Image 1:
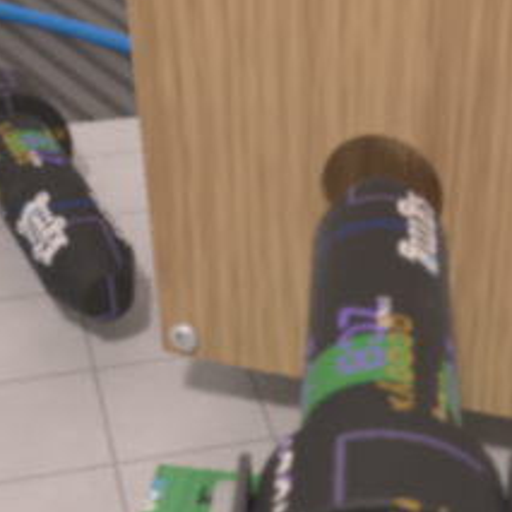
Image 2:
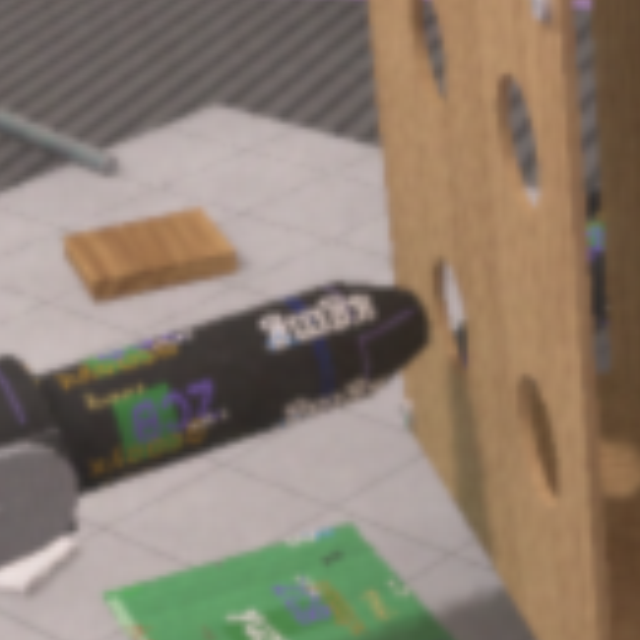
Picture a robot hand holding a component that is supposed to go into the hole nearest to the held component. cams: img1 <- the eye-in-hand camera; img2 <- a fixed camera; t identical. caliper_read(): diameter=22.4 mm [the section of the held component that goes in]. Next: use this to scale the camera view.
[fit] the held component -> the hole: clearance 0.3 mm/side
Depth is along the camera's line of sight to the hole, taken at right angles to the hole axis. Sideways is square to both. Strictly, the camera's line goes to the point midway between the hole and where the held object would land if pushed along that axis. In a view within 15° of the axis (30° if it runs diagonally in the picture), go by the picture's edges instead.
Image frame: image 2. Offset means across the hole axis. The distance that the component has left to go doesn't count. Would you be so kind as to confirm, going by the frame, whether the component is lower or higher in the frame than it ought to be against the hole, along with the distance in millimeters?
Higher, 0.9 mm
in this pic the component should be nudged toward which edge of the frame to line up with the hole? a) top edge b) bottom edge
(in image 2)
b
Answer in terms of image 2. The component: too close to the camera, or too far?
Too close
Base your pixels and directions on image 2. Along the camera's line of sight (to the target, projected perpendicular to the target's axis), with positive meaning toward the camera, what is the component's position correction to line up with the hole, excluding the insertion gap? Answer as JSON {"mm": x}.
{"mm": -2.3}
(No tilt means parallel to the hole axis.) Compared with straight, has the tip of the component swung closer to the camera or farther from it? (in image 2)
farther
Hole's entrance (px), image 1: (381, 194)
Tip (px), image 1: (379, 206)
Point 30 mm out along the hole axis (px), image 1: (333, 282)
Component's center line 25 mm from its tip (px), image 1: (379, 286)
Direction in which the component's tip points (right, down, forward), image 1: [0.00, -0.68, 0.74]
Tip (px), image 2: (414, 318)
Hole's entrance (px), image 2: (450, 317)
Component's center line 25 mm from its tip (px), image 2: (295, 357)
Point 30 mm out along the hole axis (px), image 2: (294, 346)
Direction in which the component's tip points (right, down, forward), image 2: [0.84, -0.25, 0.48]
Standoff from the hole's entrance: 7.3 mm
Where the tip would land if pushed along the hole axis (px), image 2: (452, 311)
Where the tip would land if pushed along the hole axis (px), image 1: (390, 186)
